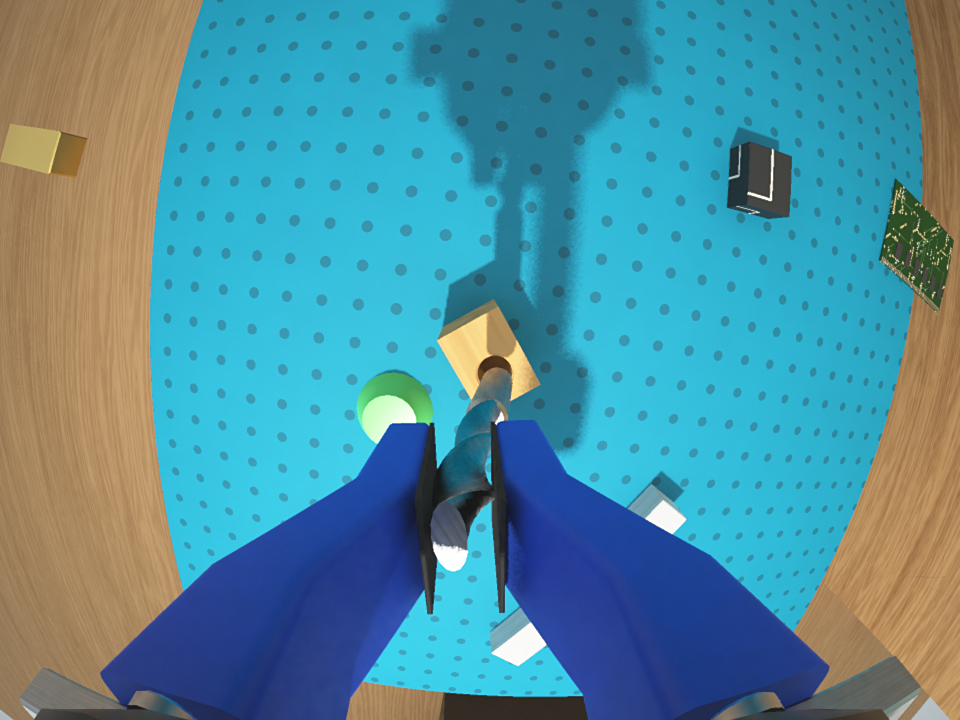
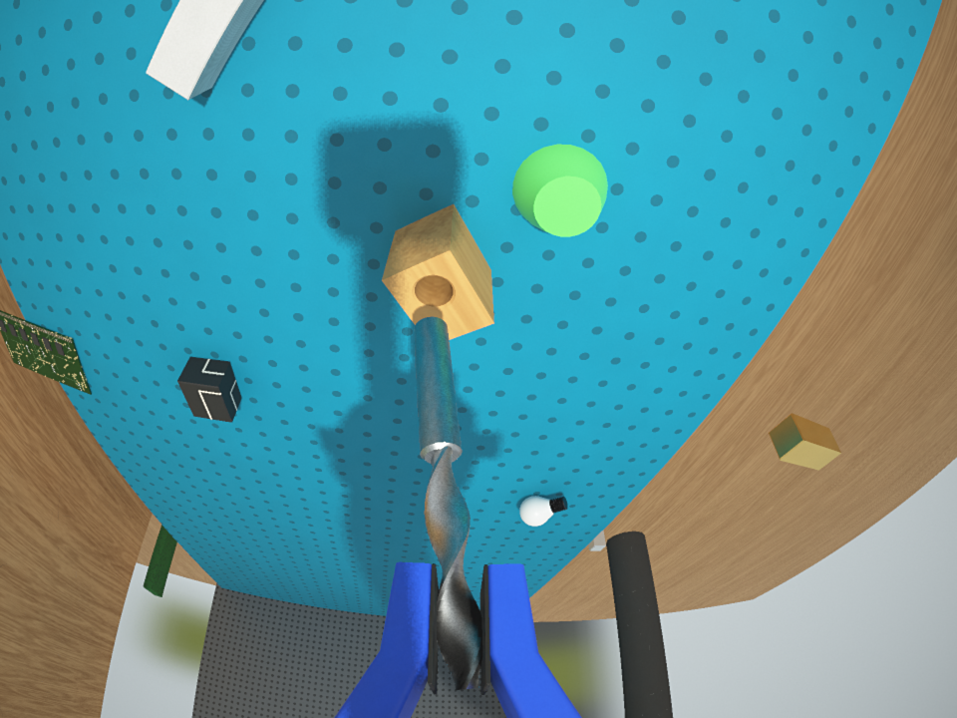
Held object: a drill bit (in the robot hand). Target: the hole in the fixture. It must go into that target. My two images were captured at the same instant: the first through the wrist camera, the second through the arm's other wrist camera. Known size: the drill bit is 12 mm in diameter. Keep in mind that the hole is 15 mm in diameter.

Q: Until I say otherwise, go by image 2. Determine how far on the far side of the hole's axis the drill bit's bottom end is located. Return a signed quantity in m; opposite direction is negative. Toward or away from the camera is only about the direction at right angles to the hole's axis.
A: 0.0009
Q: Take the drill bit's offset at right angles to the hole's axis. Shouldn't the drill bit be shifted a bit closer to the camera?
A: Yes
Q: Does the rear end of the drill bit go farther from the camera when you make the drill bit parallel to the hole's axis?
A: no
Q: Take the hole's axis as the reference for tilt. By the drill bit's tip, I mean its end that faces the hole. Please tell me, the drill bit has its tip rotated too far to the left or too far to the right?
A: Too far to the left.
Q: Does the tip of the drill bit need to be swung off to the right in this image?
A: Yes.
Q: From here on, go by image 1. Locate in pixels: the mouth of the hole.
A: [495, 373]
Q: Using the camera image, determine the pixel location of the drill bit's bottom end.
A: [497, 382]
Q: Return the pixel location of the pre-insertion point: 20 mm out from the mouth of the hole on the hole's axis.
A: [497, 385]
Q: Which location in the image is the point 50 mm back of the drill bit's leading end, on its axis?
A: [486, 417]
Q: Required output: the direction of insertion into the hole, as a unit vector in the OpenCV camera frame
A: [-0.02, -0.21, 0.98]
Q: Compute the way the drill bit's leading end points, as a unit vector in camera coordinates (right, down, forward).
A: [0.10, -0.15, 0.98]
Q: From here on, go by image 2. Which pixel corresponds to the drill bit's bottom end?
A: [430, 326]
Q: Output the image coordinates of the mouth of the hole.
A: [433, 292]
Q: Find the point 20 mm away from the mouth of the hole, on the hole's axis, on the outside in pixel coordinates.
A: [429, 327]
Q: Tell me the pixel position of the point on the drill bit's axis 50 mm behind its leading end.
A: [440, 450]
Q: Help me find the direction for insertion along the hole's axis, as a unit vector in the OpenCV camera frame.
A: [-0.01, -0.71, 0.71]
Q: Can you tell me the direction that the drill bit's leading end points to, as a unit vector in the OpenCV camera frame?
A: [-0.12, -0.75, 0.65]
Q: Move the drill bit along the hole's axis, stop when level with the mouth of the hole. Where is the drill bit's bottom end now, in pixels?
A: [434, 294]
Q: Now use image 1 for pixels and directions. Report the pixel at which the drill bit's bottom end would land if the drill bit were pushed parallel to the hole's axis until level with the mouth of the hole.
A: [494, 371]
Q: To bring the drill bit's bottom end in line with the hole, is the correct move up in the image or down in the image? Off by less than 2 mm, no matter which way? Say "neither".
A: neither
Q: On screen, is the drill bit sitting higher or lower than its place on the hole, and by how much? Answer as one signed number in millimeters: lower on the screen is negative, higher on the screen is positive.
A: +0.9 mm
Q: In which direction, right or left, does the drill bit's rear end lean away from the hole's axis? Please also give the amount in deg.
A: left, 7°
